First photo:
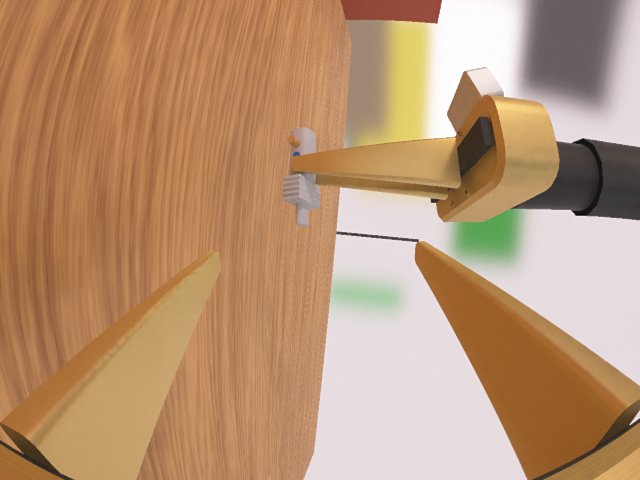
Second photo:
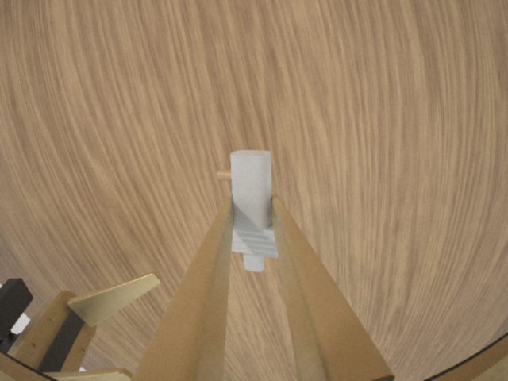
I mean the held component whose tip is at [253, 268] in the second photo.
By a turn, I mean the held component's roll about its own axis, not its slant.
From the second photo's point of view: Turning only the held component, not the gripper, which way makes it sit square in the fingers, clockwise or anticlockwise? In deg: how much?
Anticlockwise, 19 degrees
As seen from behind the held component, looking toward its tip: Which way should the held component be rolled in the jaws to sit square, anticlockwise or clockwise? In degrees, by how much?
Anticlockwise, 19 degrees
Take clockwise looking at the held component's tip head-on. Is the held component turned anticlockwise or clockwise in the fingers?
Anticlockwise
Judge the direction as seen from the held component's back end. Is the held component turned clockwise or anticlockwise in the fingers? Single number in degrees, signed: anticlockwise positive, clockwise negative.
-19
